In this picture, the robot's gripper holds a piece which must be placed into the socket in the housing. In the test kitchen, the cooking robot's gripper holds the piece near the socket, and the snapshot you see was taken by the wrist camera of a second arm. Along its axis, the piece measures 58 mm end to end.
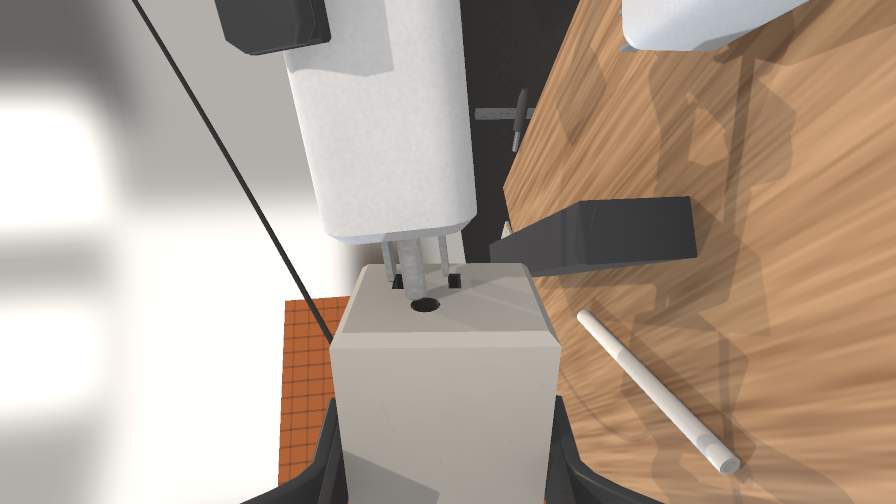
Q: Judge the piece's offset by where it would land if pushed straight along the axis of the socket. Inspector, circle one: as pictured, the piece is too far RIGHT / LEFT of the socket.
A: Left
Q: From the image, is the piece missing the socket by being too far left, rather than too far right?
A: Yes
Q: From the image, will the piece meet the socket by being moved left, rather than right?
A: No
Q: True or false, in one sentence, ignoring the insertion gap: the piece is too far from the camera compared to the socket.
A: True, it is too far from the camera.
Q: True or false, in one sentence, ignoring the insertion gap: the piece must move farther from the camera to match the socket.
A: False, it must not move farther from the camera.
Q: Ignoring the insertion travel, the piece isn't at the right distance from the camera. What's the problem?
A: It's too far from the camera.
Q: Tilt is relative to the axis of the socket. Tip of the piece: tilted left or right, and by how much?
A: Right by 5.8°
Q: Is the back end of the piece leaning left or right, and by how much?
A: Left, 5.8°
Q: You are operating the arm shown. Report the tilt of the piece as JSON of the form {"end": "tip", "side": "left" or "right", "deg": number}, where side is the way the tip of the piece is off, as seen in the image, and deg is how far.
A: {"end": "tip", "side": "right", "deg": 5.8}
